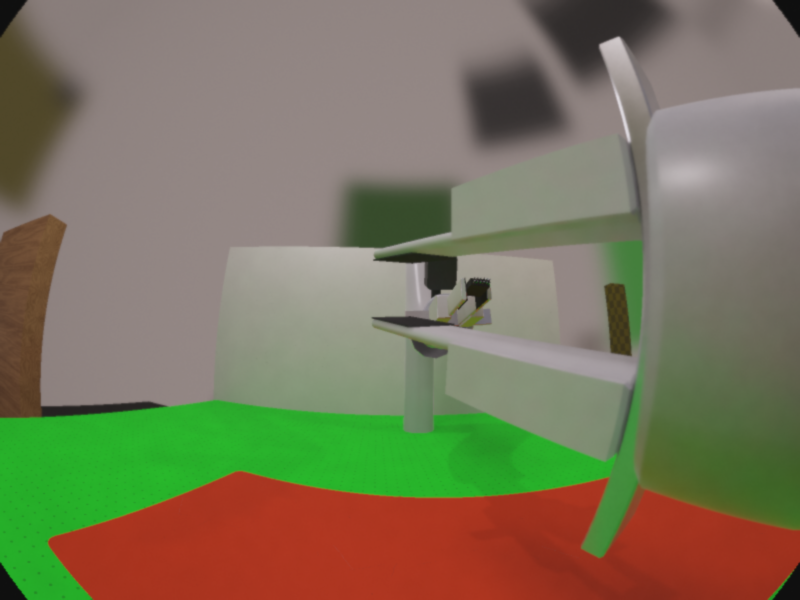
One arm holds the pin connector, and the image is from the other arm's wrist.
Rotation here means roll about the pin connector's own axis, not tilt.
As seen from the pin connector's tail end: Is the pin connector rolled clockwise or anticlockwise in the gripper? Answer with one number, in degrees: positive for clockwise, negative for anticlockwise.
-6.8

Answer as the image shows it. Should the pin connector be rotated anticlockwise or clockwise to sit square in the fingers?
anticlockwise
